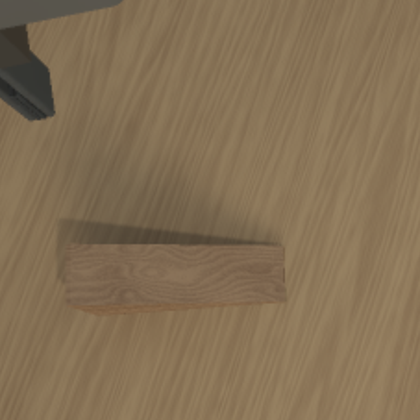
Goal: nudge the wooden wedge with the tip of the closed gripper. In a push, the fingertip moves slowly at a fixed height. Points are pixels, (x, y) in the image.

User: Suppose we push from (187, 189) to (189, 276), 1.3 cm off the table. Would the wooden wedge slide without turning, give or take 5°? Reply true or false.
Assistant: false
